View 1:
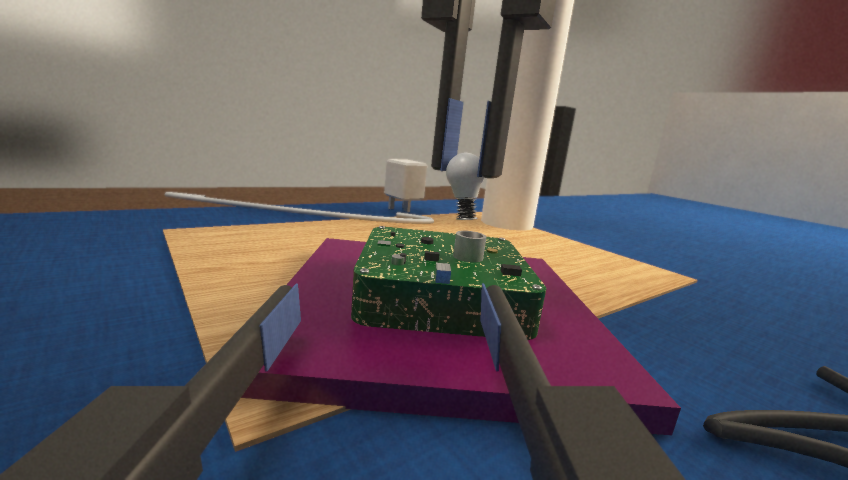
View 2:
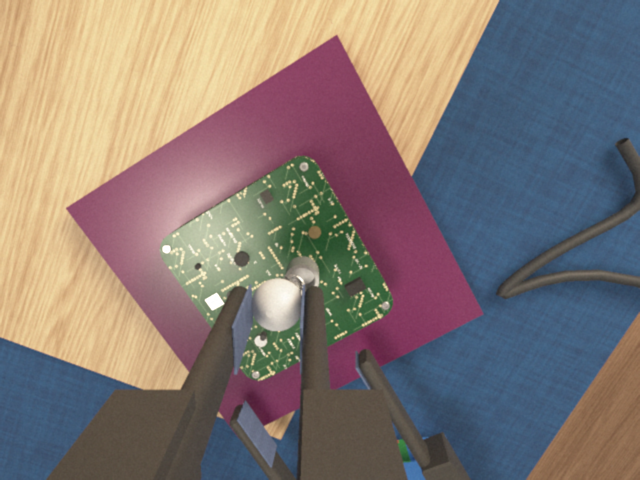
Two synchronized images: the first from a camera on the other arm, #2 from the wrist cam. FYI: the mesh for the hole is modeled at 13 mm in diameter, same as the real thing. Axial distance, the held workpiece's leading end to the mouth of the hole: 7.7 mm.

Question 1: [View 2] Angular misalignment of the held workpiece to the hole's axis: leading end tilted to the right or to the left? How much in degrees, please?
12° right
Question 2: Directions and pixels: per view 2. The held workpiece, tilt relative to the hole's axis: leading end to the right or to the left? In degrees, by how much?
12° right
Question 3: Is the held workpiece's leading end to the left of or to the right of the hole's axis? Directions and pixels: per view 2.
left
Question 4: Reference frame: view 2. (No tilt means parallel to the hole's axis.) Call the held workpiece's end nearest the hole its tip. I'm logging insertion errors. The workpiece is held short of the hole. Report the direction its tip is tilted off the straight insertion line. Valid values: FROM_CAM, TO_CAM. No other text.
FROM_CAM
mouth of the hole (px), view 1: [471, 234]
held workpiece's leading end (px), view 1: [466, 219]
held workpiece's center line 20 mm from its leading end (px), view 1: [465, 182]
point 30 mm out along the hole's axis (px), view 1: [478, 179]
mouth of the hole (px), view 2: [301, 280]
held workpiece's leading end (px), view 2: [293, 286]
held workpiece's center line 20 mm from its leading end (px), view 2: [280, 300]
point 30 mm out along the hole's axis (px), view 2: [300, 306]
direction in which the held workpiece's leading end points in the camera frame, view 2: [0.20, -0.17, 0.96]
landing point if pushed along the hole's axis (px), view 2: [293, 280]
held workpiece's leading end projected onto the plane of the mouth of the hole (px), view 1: [464, 233]
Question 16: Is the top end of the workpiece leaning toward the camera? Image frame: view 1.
No
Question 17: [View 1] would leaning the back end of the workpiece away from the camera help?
no
